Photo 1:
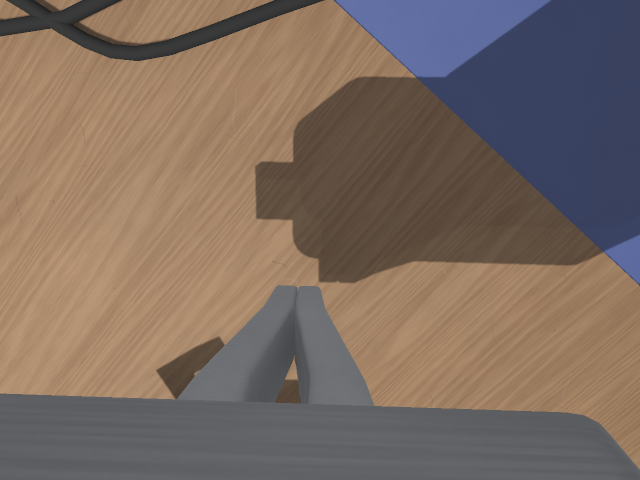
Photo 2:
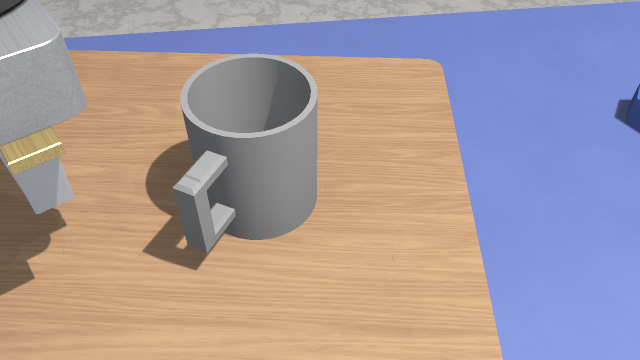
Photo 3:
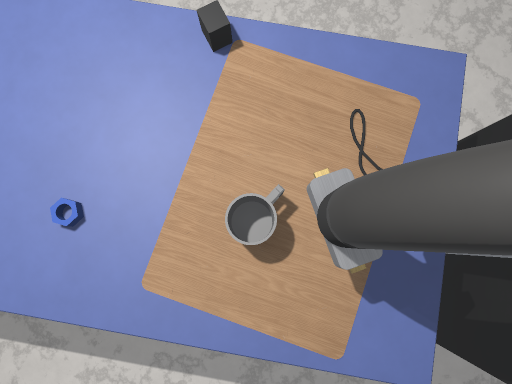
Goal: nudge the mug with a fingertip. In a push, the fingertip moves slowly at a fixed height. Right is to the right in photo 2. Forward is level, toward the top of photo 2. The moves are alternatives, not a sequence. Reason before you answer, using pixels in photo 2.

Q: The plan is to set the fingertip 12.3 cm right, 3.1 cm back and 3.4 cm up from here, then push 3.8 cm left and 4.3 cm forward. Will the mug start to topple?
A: Center of mass: [250, 162]
Path: [276, 199] to [205, 134]
The push is 6.5 cm up, and the edge of the base is 3.8 cm past the center of mass.
Tipping takes table friction over about 0.6, and most tables have less.
Answer: No

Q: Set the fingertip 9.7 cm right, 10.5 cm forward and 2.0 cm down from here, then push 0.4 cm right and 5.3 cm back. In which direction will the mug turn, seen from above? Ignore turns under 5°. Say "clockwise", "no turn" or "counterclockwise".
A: Center of mass: [250, 162]
Path: [253, 104] to [253, 157]
The line of the push goes through the center of mass.
That leaves almost no lever to turn it.
Answer: no turn

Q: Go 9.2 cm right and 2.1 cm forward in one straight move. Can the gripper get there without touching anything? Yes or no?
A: Path of the gripper's tip: [51, 197] to [229, 169]
Height above the table: 3.1 cm to 3.1 cm
After 6.4 cm, a finger hits the mug at [191, 119].
Answer: No
